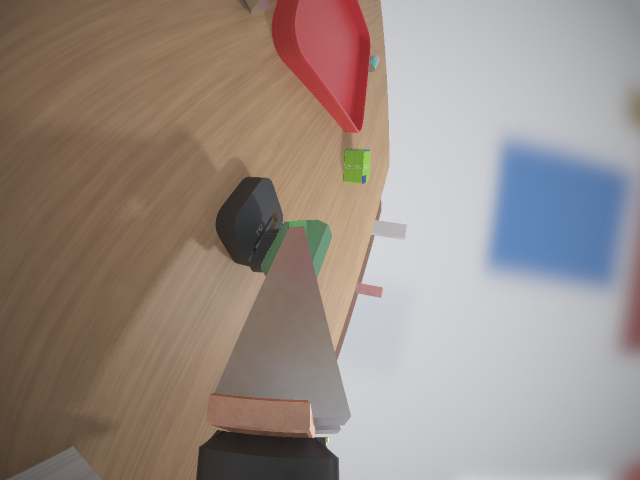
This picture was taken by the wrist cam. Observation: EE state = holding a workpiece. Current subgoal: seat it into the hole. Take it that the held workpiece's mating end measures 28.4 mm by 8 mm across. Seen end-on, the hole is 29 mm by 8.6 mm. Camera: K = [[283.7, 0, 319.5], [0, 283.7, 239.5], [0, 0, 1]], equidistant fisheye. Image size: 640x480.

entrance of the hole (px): (266, 233)
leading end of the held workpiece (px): (261, 249)
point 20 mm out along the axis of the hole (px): (298, 238)
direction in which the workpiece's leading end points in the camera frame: [-0.92, 0.02, 0.40]
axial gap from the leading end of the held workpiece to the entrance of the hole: 3 mm
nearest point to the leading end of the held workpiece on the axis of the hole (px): (270, 233)
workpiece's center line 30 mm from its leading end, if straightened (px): (313, 259)
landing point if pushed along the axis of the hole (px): (257, 248)
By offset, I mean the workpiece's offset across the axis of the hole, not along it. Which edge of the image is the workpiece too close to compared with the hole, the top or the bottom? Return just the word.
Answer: bottom
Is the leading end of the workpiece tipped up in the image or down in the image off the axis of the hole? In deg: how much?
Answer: down, 9.5°
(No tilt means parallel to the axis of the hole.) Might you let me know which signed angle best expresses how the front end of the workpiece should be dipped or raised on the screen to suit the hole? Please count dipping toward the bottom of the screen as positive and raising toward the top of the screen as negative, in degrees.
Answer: -9.5°
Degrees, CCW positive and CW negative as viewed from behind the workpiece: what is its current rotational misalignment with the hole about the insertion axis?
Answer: -4.9°
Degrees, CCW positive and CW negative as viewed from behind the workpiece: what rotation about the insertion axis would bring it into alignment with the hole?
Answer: 4.9°
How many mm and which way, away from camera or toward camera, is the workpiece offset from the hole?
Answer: 6 mm toward the camera.
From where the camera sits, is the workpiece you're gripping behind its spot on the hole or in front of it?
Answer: In front
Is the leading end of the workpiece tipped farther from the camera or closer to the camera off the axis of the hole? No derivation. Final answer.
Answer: farther
